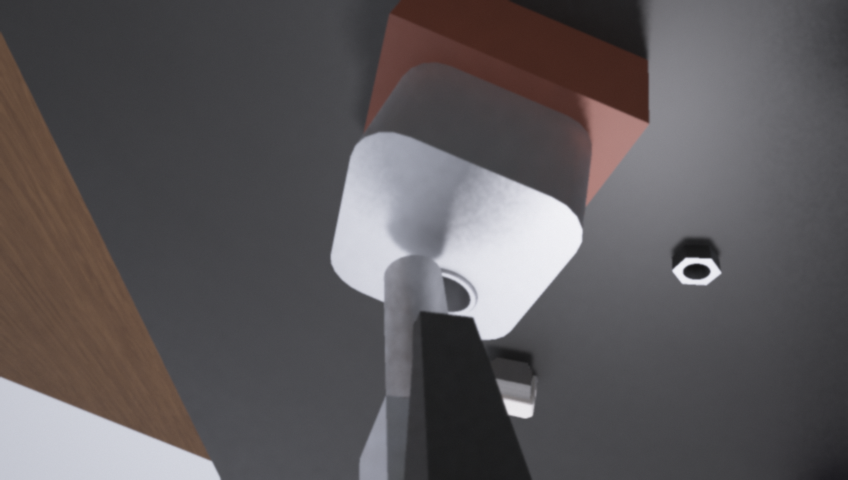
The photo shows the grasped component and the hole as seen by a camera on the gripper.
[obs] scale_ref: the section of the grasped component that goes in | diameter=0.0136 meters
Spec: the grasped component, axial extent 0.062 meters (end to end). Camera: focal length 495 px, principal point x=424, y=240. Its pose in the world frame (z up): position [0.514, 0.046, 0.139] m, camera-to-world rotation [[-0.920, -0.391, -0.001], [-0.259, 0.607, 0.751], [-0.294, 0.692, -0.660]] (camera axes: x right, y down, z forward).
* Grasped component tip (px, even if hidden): x=412, y=272
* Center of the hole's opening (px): x=442, y=294
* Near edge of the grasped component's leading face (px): x=416, y=256
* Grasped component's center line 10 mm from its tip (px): x=415, y=302
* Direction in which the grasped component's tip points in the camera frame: [-0.08, -0.61, 0.78]
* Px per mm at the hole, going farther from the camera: 2.3
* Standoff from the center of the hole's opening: 0.50 cm
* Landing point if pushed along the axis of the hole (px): x=419, y=256

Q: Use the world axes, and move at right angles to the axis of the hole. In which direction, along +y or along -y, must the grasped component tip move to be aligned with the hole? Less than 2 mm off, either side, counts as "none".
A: +y

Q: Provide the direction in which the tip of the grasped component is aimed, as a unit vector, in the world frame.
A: [0.31, 0.24, -0.92]

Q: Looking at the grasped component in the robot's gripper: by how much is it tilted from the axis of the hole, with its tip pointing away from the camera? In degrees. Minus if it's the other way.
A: 13.4

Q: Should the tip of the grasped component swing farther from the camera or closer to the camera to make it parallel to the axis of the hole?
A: Closer

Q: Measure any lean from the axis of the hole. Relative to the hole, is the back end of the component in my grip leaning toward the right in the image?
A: Yes

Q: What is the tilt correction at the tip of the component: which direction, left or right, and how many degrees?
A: Right, 18.8°

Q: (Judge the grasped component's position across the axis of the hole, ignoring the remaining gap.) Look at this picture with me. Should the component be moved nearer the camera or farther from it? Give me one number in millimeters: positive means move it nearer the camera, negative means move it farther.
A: -10.7 mm

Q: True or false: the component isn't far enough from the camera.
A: True

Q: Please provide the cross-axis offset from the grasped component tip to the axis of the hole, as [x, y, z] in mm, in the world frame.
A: [-9.5, 10.2, 0.0]

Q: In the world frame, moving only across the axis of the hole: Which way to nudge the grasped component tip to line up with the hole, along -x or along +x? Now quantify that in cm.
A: -x, 0.95 cm
